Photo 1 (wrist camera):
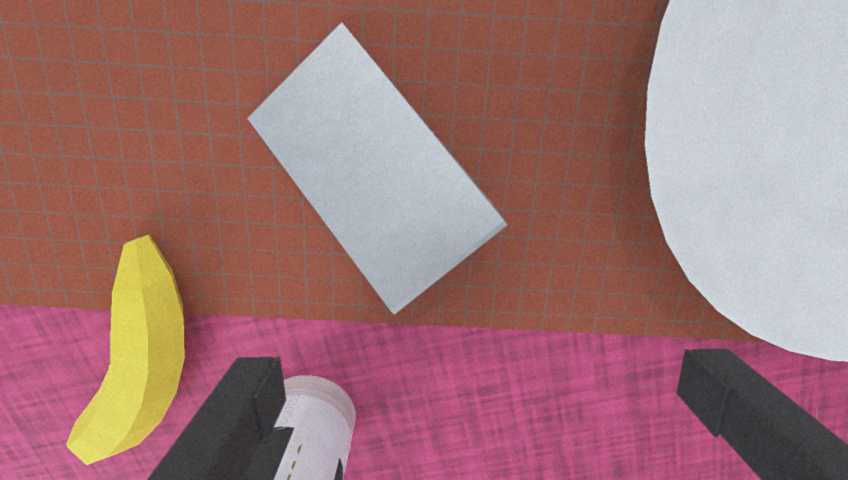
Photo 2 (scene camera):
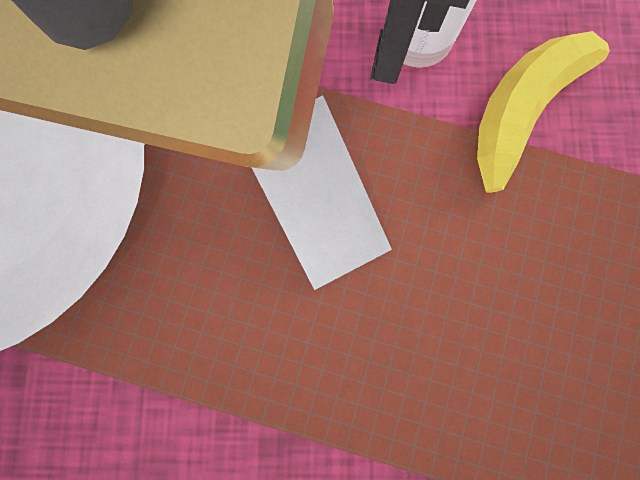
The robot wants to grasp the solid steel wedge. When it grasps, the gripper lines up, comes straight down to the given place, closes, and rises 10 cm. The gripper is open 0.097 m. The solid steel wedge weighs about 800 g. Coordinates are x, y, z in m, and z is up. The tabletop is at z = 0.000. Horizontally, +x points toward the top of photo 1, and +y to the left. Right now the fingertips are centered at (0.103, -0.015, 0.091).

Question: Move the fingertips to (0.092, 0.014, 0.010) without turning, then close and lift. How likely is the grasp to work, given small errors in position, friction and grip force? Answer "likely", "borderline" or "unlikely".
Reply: unlikely
